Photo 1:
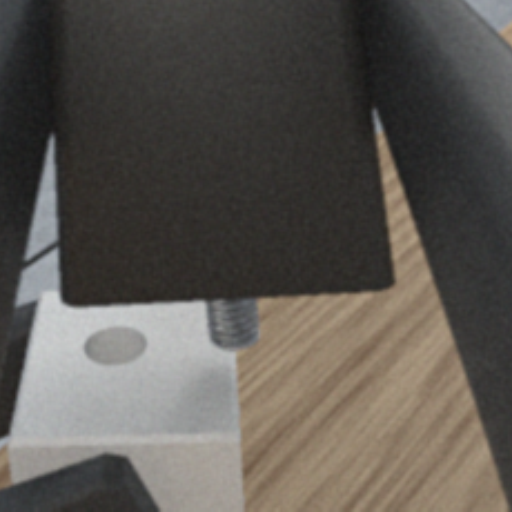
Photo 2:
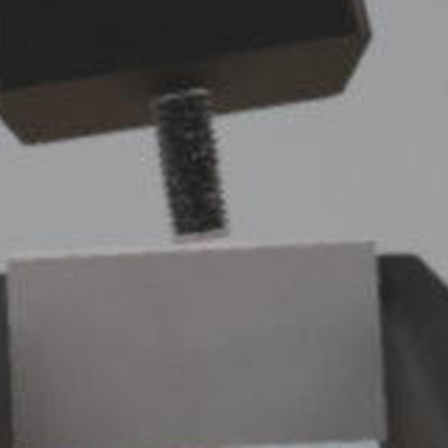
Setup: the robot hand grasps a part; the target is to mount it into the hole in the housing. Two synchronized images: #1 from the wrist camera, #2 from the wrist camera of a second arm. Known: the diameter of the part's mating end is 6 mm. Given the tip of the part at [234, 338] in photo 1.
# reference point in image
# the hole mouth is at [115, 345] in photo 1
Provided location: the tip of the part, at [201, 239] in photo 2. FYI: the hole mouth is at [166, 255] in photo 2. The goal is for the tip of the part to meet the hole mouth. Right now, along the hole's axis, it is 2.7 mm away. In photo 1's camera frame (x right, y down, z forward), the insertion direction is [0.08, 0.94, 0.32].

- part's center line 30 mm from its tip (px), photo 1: [212, 87]
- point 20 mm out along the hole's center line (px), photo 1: [101, 194]
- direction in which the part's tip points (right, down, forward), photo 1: [0.10, 0.97, 0.22]
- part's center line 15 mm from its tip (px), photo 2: [177, 82]
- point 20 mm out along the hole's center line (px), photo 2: [155, 23]
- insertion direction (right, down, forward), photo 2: [0.04, 1.00, -0.08]
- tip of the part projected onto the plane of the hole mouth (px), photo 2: [202, 267]
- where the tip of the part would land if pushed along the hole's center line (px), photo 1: [235, 358]
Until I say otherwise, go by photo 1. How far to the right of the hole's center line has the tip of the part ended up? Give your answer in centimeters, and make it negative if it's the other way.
1.38
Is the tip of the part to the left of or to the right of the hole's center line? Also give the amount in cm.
right, 1.38 cm
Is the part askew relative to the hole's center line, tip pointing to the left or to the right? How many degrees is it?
right, 1.3°
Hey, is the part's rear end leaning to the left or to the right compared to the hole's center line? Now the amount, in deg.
left, 1.3°
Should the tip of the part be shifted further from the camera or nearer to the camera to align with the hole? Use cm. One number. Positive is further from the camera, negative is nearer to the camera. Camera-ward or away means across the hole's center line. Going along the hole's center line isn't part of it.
0.40
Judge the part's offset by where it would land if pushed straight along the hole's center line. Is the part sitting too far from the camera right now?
No
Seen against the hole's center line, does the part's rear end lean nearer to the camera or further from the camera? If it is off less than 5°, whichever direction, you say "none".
further
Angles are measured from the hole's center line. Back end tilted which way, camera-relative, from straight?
Away from the camera.
